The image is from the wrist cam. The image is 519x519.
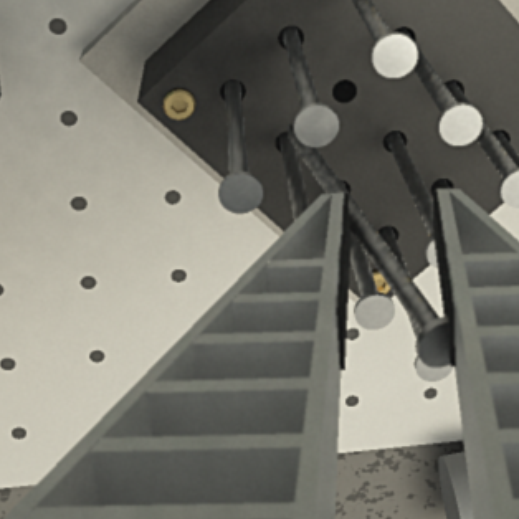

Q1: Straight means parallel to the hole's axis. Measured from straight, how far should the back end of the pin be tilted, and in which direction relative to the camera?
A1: 5°, toward the camera
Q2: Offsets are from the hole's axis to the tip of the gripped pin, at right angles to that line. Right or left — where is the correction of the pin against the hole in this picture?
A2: Right
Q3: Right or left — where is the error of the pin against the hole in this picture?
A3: Left
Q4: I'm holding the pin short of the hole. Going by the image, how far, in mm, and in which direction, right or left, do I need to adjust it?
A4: 12 mm, right
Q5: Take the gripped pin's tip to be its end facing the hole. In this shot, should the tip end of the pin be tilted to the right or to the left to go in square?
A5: It should be tilted to the right.
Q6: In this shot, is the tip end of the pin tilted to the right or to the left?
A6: It's tilted to the left.
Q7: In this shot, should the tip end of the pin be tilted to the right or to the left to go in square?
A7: It should be tilted to the right.
